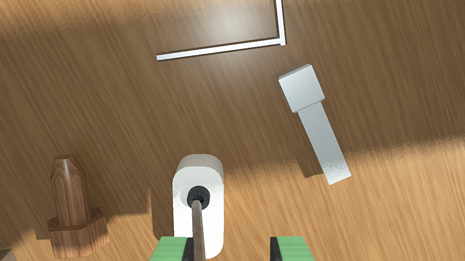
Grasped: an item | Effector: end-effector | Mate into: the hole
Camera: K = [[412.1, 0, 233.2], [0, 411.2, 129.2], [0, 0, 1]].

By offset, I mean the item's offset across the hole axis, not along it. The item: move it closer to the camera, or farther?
Farther
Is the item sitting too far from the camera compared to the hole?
No
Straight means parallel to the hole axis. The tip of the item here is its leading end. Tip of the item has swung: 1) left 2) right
1
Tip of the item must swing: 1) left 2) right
2
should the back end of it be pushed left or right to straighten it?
left
